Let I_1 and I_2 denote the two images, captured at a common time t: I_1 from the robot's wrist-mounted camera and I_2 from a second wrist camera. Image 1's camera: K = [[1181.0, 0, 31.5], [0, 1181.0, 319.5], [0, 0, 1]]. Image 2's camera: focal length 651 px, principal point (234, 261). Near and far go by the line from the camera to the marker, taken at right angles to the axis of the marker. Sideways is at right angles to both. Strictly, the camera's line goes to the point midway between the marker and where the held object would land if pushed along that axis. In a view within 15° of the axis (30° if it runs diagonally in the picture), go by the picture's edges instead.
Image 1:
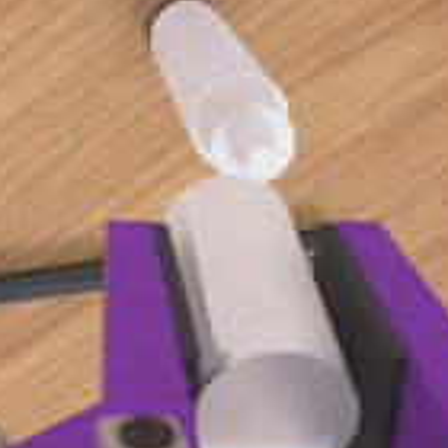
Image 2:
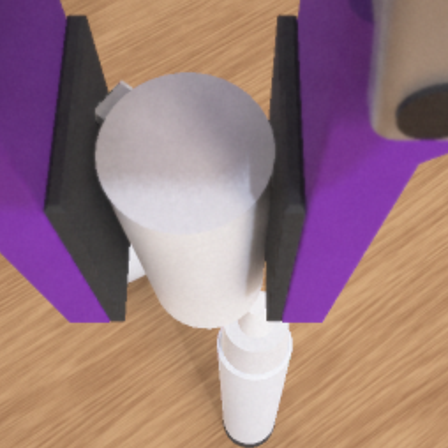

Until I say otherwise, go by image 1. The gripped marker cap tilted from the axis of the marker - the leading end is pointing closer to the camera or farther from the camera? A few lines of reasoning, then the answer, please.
Leading end at (225, 232)
30 mm back along its center line: (259, 358)
If it were straight, that would be at (265, 325)
The difference has a component of 28.2 px farther from the camera
At about 8.11 px/mm, that's 28.2 / 8.11 = 3.5 mm
Its tail end leans asin(3.5 / 30) = 7° that way, so its leading end points closer to the camera
=> Closer

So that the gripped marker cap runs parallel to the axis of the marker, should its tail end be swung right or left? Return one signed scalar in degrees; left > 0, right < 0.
-4

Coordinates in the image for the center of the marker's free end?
(262, 161)

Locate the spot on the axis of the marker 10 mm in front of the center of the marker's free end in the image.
(275, 182)

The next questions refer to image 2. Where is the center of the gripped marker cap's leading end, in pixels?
(208, 275)

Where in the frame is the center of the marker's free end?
(257, 304)

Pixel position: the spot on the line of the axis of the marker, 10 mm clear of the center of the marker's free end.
(258, 282)

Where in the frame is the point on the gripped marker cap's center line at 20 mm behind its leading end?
(199, 229)

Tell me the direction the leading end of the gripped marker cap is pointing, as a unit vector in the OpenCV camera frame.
[0.01, 0.31, 0.95]

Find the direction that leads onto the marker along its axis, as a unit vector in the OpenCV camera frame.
[0.00, 0.44, 0.90]

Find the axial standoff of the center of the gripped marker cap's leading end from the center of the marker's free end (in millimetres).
20.8

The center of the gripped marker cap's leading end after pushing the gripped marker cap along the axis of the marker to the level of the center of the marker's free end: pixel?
(212, 322)

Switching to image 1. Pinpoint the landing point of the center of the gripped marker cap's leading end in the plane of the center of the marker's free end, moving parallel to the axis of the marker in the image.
(205, 184)
